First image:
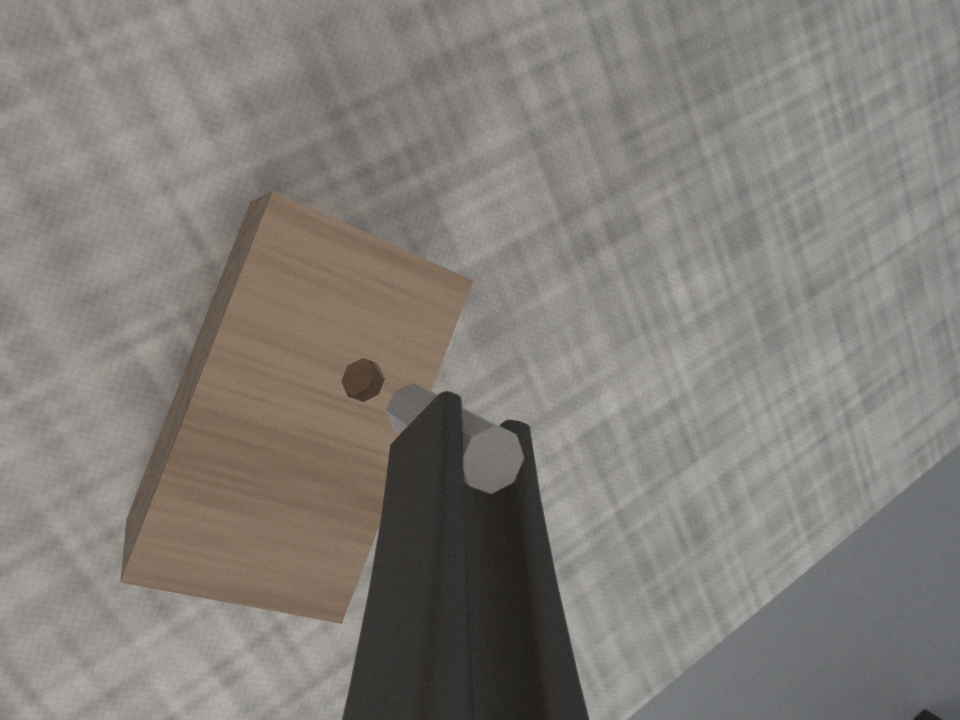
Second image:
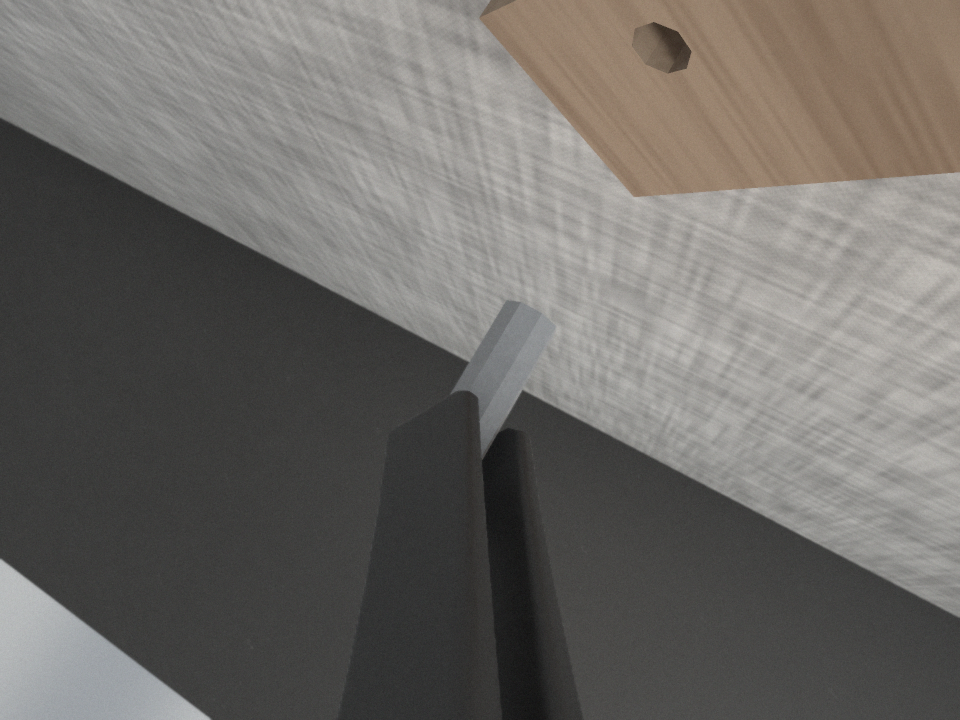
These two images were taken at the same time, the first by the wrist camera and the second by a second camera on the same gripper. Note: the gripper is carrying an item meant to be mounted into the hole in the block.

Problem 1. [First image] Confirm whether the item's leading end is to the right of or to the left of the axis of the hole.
left

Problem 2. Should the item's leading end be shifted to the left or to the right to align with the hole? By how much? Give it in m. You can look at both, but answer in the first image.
0.004 m right

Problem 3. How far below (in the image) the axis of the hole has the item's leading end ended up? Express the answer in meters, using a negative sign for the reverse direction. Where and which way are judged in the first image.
-0.003

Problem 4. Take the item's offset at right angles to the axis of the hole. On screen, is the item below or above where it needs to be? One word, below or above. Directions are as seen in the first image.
above
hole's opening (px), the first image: (363, 380)
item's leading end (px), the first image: (411, 409)
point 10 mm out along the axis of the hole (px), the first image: (376, 388)
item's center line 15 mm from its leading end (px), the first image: (447, 431)
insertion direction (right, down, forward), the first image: [-0.41, -0.14, 0.90]
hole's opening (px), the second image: (660, 48)
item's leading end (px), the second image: (530, 316)
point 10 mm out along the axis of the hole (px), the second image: (628, 103)
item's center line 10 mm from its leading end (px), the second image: (494, 379)
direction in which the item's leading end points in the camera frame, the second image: [0.50, -0.84, 0.20]
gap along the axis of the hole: 0.043 m
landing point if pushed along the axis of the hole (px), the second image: (672, 74)
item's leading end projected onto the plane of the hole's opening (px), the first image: (344, 367)

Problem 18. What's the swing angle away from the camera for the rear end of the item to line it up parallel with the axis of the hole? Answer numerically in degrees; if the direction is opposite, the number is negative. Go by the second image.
0

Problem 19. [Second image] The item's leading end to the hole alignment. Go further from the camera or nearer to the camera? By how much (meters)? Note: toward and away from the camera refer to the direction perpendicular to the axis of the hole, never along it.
0.003 m nearer
